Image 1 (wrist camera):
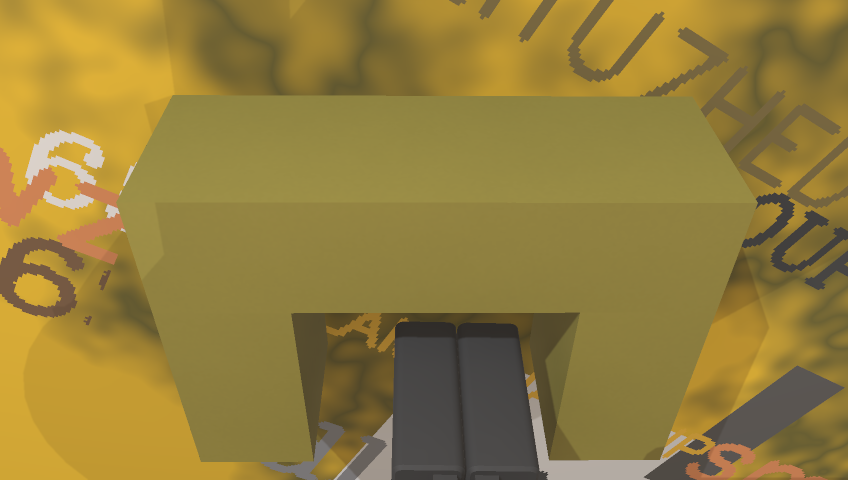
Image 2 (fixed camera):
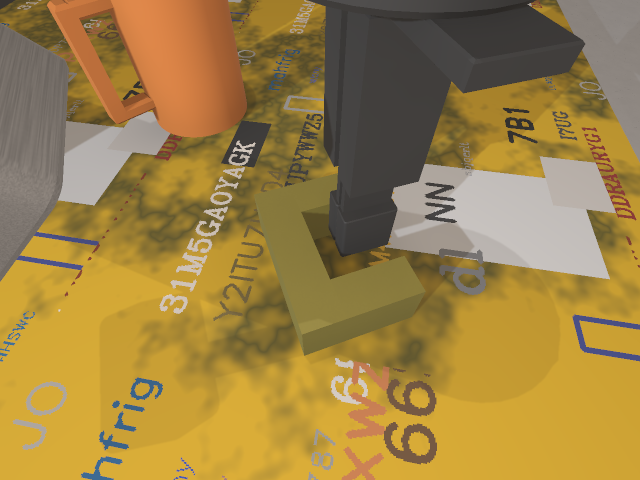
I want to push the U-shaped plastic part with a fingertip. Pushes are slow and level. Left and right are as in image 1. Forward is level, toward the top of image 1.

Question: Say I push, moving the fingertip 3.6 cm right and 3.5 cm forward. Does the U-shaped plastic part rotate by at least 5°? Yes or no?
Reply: Yes
